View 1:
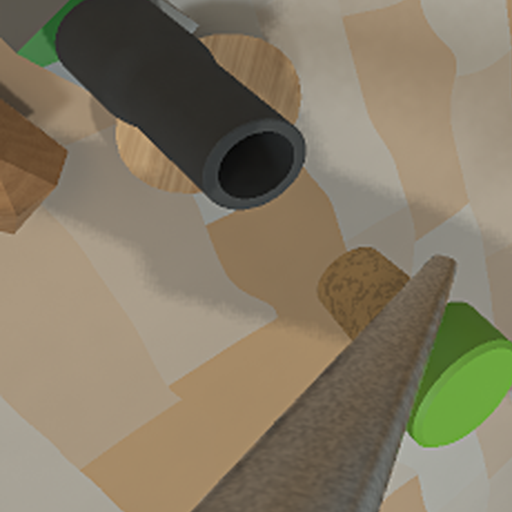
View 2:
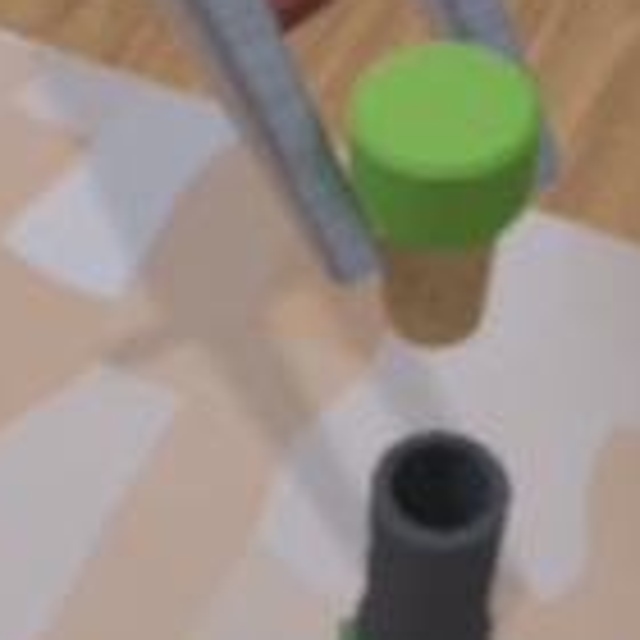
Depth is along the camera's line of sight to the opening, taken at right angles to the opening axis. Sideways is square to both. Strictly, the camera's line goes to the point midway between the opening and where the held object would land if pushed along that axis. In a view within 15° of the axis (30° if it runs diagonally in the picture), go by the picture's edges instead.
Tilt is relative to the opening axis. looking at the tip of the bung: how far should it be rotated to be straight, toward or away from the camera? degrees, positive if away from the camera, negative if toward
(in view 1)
+2°

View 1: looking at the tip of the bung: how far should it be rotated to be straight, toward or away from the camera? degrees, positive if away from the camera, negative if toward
+2°

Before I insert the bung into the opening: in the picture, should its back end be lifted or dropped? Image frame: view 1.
Lifted

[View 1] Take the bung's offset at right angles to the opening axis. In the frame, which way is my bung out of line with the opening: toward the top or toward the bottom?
bottom

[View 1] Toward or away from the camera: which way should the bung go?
Away from the camera

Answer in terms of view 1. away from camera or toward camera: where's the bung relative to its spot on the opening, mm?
toward camera, 1 mm

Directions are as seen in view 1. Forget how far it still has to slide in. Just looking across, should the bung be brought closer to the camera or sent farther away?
farther away
